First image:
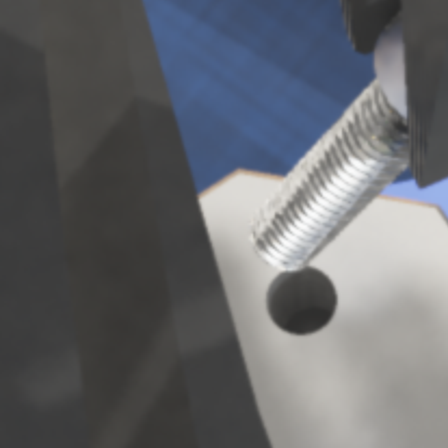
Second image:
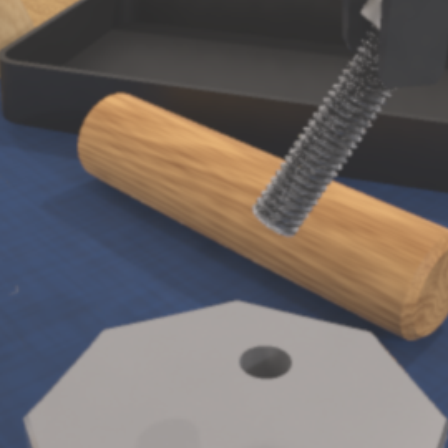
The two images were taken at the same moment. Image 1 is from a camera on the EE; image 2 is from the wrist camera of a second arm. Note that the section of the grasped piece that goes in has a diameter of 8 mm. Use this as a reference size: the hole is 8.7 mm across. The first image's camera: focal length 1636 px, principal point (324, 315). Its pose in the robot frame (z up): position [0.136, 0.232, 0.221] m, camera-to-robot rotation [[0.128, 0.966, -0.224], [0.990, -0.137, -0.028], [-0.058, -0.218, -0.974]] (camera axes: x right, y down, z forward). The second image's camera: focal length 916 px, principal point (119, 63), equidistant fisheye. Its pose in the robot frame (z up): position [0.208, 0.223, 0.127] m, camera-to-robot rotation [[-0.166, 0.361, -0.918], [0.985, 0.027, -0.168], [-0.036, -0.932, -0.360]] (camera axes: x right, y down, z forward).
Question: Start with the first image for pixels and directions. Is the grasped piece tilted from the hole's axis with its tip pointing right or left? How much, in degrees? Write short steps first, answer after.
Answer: Tip at (281, 238)
20 mm back along its center line: (368, 147)
If it were straight, that would be at (263, 181)
The difference has a component of 103.2 px right
At about 10.62 px/mm, that's 103.2 / 10.62 = 9.7 mm
Its rear end leans asin(9.7 / 20) = 29° that way, so its tip points left
Final answer: 29 degrees left
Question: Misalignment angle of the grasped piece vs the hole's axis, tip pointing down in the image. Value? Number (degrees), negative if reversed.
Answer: +12
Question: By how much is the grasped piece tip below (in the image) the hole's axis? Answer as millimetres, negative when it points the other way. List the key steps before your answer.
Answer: Tip at (281, 238), hole at (301, 300)
Gap along the axis ≈ 27.1 mm
Pushed straight in, it lands at (300, 297)
Its miss has a component of 2.5 px up in the image
Scale that way ≈ 8.05 px/mm
Offset = 2.5 / 8.05 = 0.3 mm
Final answer: -0.3
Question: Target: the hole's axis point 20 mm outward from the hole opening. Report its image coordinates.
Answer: (288, 258)
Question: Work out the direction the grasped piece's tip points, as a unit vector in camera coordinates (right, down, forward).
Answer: [-0.44, 0.40, 0.81]
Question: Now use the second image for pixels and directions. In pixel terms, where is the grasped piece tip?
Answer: (273, 221)
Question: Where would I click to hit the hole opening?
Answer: (265, 362)
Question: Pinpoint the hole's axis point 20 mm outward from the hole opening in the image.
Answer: (271, 261)
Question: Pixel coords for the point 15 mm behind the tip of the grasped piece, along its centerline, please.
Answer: (328, 139)
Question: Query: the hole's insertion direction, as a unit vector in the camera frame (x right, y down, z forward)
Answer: [0.04, 0.93, 0.36]
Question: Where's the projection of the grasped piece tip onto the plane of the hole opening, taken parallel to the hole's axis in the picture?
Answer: (265, 360)
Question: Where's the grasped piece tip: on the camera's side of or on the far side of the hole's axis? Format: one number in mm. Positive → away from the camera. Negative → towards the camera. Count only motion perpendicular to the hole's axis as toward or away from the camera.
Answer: +0.3
